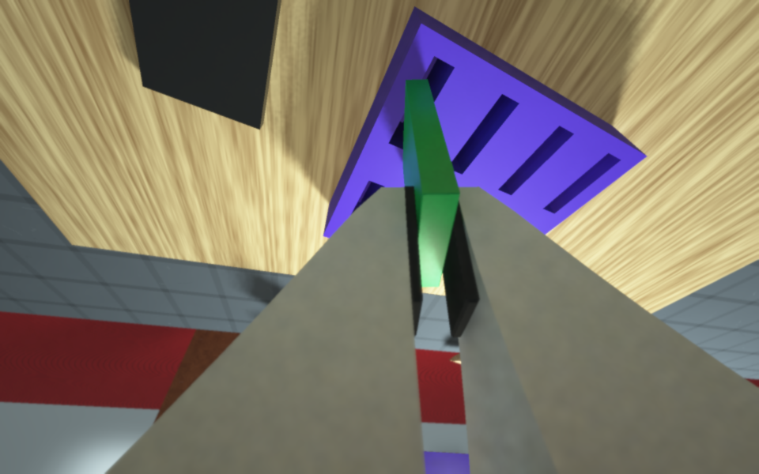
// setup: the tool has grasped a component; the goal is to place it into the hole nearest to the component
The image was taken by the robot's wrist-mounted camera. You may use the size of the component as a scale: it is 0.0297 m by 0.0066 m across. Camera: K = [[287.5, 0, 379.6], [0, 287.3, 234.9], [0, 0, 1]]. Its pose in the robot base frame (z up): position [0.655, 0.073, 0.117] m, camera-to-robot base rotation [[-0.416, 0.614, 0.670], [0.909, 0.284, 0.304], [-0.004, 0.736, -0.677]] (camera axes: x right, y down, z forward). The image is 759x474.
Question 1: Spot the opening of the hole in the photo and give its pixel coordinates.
[418, 109]
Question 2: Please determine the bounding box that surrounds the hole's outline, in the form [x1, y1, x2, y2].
[388, 55, 454, 150]
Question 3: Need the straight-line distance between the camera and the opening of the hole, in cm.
10.3 cm
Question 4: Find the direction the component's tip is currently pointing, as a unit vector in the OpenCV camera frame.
[0.01, -0.73, 0.68]
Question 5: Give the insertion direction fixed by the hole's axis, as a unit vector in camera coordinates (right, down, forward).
[0.00, -0.74, 0.68]
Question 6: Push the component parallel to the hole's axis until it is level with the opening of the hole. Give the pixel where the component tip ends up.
[413, 125]
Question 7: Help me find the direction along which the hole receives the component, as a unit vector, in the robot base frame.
[0.00, 0.00, -1.00]
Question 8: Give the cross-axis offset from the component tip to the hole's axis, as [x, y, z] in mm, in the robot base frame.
[-5.7, -1.4, 0.0]
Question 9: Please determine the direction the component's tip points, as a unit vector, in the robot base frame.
[0.00, 0.00, -1.00]
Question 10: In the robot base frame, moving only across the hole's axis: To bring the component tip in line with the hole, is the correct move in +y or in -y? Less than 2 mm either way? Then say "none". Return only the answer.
none
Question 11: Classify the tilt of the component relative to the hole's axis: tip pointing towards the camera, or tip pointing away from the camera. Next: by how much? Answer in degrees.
0 degrees
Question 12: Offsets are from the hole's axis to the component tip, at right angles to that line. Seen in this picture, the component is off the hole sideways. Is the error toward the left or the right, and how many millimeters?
Toward the left, 3 mm
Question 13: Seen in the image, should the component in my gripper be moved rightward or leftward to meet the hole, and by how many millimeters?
Rightward, 3 mm
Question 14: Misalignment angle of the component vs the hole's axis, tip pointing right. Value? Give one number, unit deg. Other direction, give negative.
0
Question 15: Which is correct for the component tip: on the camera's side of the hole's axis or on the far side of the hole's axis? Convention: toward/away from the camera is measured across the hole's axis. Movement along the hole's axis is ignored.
far side
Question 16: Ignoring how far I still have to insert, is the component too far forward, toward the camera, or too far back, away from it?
It's too far back.
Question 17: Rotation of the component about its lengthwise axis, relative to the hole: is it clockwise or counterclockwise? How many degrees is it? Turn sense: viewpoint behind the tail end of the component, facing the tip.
26 degrees counterclockwise
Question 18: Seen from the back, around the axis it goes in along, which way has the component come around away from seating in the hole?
Counterclockwise
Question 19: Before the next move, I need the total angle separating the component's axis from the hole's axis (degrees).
0
